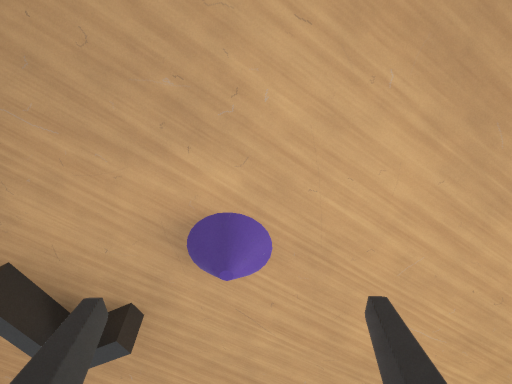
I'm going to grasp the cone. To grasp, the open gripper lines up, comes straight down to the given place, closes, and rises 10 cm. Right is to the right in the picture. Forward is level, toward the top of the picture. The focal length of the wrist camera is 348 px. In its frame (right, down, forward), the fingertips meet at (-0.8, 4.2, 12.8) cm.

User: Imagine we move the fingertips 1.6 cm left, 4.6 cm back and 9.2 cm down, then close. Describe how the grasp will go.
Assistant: It slips out of the fingers as they lift.

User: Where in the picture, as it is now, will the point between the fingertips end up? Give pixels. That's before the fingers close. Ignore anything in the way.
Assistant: (221, 240)

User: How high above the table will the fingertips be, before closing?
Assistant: 0.2 cm

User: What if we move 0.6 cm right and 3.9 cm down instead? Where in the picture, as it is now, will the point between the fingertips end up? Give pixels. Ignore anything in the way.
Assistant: (254, 238)

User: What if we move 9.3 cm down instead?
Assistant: (244, 180)
